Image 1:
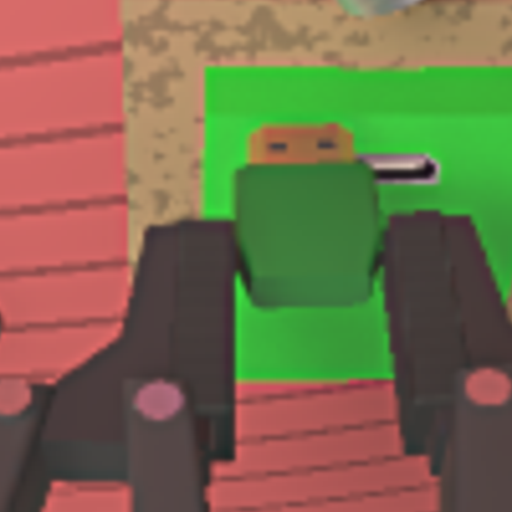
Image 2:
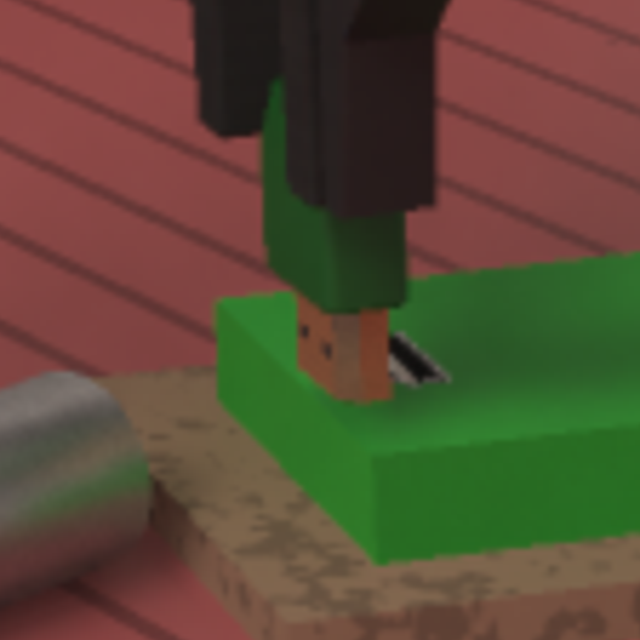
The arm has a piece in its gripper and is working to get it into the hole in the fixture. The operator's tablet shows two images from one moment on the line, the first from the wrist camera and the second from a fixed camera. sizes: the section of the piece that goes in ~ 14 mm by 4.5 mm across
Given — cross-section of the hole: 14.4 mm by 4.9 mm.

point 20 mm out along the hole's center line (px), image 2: (387, 150)
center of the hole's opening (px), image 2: (395, 359)
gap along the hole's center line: 2.8 mm

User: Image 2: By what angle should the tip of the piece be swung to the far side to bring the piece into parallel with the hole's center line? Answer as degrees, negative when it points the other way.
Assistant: 0
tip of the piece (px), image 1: (299, 135)
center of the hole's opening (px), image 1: (385, 168)
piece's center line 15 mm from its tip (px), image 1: (305, 217)
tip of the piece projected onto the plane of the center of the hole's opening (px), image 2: (341, 411)
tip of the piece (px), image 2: (340, 382)

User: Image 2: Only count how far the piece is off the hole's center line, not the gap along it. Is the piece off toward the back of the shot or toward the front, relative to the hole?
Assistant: Toward the front
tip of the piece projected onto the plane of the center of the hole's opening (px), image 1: (298, 121)
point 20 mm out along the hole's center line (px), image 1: (401, 276)
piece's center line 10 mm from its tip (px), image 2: (336, 275)

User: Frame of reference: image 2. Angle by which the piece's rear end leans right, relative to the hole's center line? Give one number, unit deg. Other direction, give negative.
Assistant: 0
